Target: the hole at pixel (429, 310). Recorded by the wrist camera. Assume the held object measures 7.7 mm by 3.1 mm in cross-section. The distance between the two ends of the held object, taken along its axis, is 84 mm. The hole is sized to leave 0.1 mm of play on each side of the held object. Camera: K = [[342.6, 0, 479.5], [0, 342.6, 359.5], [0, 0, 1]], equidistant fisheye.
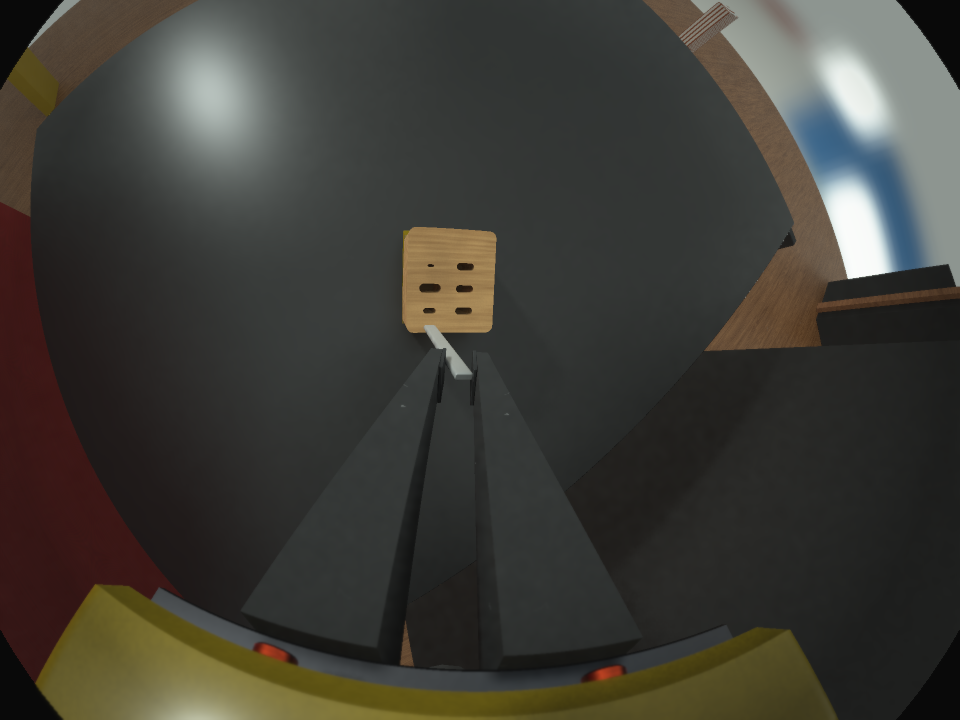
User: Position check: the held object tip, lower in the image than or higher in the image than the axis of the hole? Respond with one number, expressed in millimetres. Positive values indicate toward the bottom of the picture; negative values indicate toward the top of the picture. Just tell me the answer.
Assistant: 9
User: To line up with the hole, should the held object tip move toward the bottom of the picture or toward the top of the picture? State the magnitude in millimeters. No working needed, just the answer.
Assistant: up, 9 mm
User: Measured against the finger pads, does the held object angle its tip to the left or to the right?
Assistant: left
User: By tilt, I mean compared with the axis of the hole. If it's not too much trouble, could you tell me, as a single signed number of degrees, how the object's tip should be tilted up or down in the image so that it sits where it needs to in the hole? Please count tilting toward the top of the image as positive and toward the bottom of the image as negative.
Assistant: -5°
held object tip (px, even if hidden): (429, 327)
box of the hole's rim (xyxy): [423, 308, 435, 313]
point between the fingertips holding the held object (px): (458, 365)
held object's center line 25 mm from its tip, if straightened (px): (436, 334)
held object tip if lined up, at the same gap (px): (431, 312)
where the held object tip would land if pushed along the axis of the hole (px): (428, 325)
